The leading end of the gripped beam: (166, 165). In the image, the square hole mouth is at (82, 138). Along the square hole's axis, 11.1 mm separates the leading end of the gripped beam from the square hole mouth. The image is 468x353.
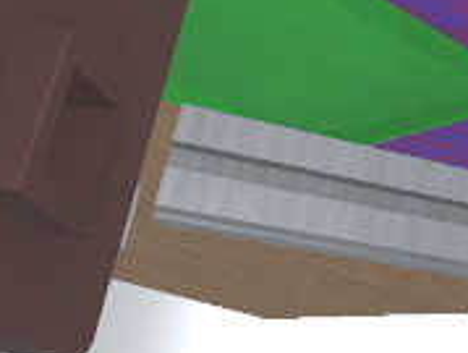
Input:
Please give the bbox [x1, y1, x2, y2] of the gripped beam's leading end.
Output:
[151, 103, 182, 223]
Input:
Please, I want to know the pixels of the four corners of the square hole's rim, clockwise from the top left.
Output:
(75, 64), (118, 110), (89, 207), (40, 172)
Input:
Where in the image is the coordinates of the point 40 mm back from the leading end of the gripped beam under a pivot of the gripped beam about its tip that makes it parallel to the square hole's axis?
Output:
(441, 191)
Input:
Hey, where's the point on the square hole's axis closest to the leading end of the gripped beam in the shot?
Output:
(163, 146)
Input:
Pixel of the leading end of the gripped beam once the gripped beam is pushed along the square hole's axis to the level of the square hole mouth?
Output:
(86, 157)
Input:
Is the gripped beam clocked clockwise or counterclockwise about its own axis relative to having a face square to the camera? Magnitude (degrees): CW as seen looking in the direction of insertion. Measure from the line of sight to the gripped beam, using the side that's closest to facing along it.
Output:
clockwise, 13°
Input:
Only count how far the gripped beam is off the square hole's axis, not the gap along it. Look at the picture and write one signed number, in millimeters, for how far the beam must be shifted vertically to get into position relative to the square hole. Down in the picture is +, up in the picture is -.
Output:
-3 mm
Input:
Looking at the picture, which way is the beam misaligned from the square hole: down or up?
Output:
Down
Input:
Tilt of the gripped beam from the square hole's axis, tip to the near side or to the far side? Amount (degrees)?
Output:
near side, 19°
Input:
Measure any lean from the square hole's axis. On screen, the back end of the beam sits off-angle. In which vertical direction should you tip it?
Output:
Up
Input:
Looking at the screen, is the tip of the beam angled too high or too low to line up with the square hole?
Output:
Too high
